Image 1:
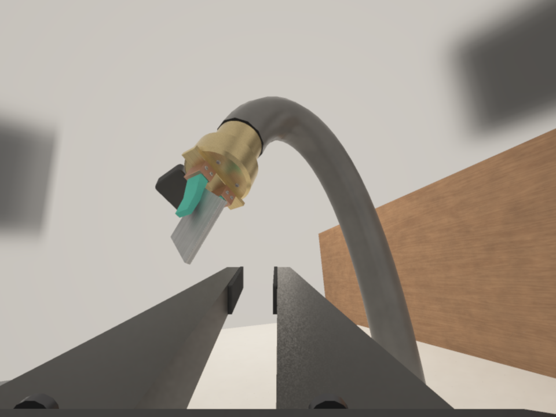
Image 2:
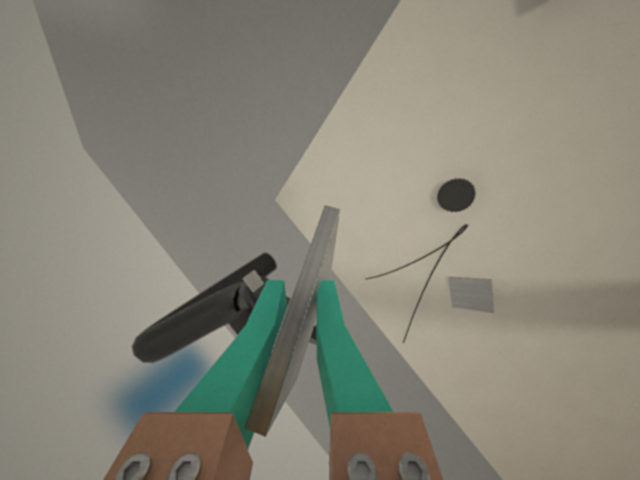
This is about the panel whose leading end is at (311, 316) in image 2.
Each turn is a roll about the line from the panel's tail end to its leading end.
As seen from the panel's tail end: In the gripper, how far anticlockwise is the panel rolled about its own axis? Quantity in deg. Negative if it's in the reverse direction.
-18
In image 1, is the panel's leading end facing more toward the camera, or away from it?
Toward
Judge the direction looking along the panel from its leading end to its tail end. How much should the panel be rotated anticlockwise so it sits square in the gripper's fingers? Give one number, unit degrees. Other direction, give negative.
-18
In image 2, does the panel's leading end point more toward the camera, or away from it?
Away
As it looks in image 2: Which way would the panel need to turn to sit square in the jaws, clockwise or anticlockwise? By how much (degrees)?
18° anticlockwise
